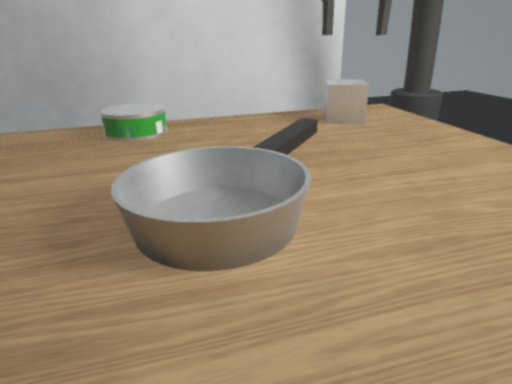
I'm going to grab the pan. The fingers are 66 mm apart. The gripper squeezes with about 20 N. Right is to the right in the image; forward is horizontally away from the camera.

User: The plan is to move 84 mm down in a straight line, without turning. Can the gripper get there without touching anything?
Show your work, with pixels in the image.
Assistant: Path of the gripper's tip: [352, 35] to [346, 106]
Height above the table: 122 mm to 38 mm
Nothing is in the way.
Answer: Yes
